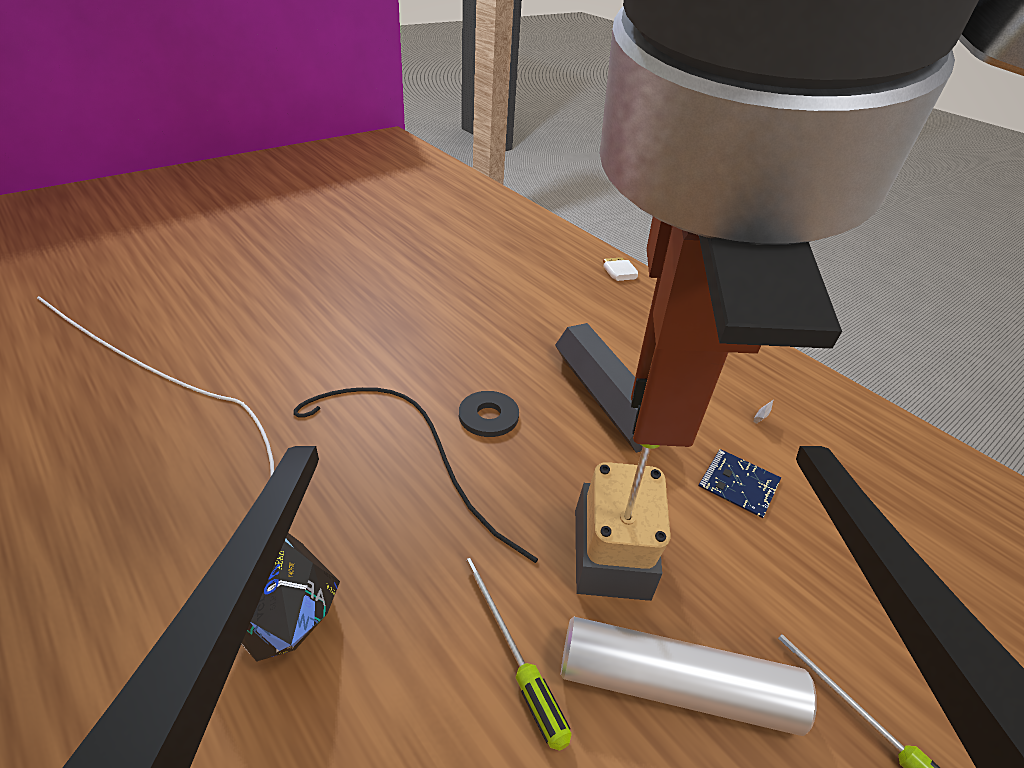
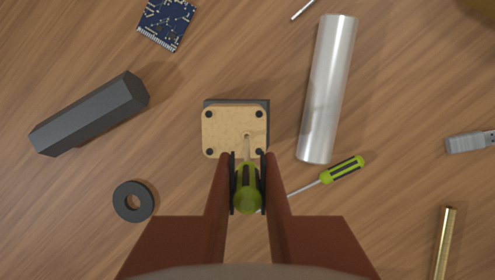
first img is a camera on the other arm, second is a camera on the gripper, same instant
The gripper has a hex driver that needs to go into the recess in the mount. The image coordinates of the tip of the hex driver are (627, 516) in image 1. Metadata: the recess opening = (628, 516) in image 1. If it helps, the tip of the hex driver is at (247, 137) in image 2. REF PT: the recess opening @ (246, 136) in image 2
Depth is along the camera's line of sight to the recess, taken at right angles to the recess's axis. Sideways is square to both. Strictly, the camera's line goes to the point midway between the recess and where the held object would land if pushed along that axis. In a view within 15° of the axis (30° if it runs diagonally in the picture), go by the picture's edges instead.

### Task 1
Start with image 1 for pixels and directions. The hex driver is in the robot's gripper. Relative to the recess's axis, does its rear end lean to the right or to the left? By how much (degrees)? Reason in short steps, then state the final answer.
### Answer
Tip at (627, 516)
50 mm back along its center line: (642, 463)
If it were straight, that would be at (649, 465)
The difference has a component of 7.5 px to the left
At about 2.3 px/mm, that's 7.5 / 2.3 = 3.3 mm
Its rear end leans asin(3.3 / 50) = 4° that way, so its tip points to the right
=> 4 degrees left

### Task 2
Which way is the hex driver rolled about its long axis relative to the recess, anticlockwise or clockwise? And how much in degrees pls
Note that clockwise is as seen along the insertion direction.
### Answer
Unclear from this view: somewhere between 8 degrees clockwise and 31 degrees anticlockwise. A closer look or another angle would help.
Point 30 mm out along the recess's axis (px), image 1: (640, 488)
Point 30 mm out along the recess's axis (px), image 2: (247, 144)
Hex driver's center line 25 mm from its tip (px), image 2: (247, 147)
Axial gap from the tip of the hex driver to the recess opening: 1.4 mm
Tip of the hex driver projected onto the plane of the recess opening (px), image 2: (247, 137)
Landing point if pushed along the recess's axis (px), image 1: (626, 517)

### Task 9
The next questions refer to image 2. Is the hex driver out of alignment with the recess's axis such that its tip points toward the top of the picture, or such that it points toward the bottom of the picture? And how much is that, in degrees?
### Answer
4 degrees up
